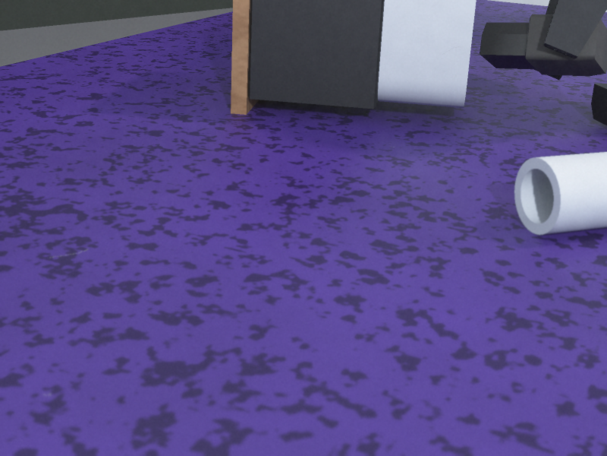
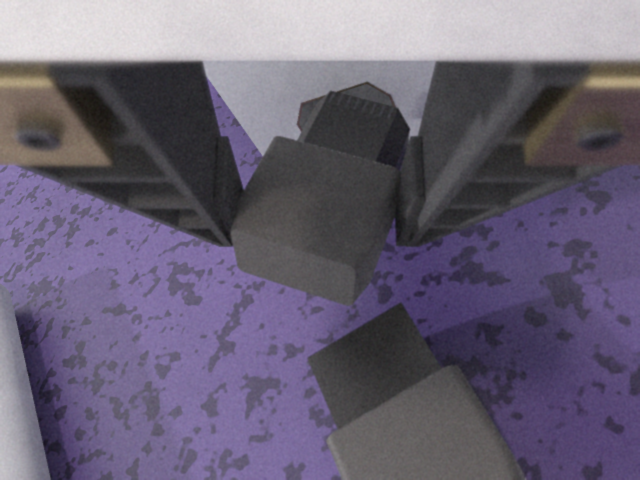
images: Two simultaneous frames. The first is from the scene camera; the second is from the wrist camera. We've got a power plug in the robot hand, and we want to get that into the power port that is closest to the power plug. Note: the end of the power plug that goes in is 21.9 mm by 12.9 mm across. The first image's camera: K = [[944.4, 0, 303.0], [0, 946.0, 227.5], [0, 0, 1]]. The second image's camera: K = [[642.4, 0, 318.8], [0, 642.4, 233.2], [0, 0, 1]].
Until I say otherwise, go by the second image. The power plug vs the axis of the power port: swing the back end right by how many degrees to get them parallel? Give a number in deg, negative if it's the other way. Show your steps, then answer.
Tip at (362, 119)
30 mm back along its center line: (314, 222)
If it were straight, that would be at (368, 227)
The difference has a component of 53.6 px left
At about 5.11 px/mm, that's 53.6 / 5.11 = 10.5 mm
Its back end leans asin(10.5 / 30) = 20° that way, so its tip points right
So: 20
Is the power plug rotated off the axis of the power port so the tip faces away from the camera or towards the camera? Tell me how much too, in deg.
0°
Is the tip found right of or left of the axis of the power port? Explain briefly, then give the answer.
Tip at (362, 119), power port at (345, 114)
Gap along the axis ≈ 7.9 mm
Pushed straight in, it lands at (361, 96)
Its miss has a component of 17.1 px right
Scale that way ≈ 4.3 px/mm
Offset = 17.1 / 4.3 = 4.0 mm
So: Right
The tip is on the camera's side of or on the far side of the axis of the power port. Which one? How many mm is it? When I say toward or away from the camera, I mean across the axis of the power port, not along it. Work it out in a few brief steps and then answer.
The second image: tip at (362, 119), power port at (345, 114)
The first image: tip at (489, 44), power port at (467, 56)
Let g be the gap along the axis, d the offset away from the second image's camera, and s the offset to the right in the second image
s ≈ 4.0 mm
In the second image it looks 1.3 mm out along the axis: 0.68 g + 0.73 d - 0.01 s = 1.3
In the first image it looks 7.7 mm out along the axis: 1.0 g - 0.03 s = 7.7
Solving: g = 7.8 mm, d = -5.4 mm
So: Camera's side, 5.4 mm
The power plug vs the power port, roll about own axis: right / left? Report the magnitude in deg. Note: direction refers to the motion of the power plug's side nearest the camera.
Right, 23°
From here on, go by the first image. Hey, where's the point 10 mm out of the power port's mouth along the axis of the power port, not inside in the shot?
(494, 58)
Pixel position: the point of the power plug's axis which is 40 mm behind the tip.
(598, 46)
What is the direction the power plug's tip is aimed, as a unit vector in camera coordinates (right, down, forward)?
[-0.88, -0.11, 0.46]
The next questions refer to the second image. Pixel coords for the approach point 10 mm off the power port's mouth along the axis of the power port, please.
(346, 144)
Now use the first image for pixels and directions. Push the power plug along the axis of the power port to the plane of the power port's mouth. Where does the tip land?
(468, 43)
